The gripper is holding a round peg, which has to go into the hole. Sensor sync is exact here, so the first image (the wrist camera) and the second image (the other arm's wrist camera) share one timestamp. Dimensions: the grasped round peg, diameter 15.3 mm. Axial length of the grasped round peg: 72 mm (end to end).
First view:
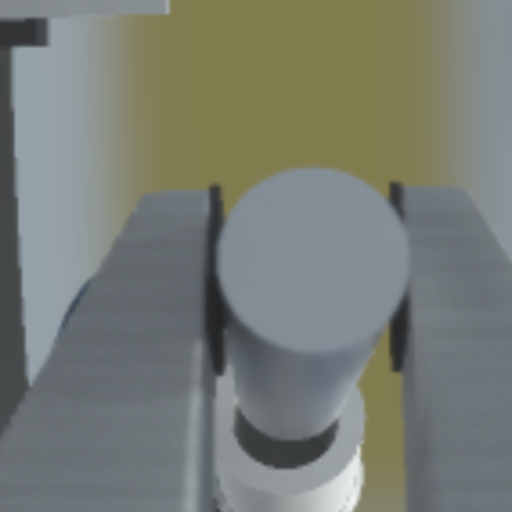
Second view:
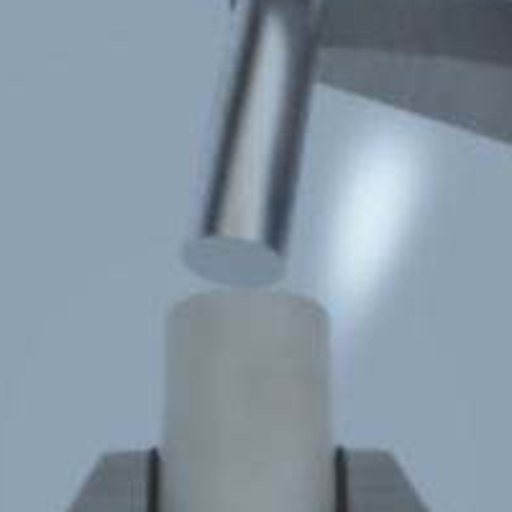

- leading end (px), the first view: (291, 385)
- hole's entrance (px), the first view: (285, 416)
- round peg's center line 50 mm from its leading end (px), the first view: (304, 312)
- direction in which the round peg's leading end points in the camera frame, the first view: [-0.06, 0.29, 0.96]
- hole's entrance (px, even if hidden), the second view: (246, 322)
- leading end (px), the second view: (233, 263)
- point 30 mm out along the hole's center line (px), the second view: (245, 142)
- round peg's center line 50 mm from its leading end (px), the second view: (278, 13)
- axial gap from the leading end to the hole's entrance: 9.6 mm
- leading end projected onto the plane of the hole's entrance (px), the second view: (233, 324)
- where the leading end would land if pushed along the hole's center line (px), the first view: (291, 404)
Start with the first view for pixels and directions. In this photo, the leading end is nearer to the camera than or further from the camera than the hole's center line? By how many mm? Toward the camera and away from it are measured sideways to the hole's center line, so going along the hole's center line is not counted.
further, 1.9 mm
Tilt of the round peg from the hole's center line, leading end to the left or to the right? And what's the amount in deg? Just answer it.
left, 1 degree
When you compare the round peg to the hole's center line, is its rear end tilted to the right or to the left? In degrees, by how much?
right, 1 degree
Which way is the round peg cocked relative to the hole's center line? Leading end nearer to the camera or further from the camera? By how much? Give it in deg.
further, 9 degrees
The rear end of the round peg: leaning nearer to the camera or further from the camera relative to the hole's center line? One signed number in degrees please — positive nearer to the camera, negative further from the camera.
9
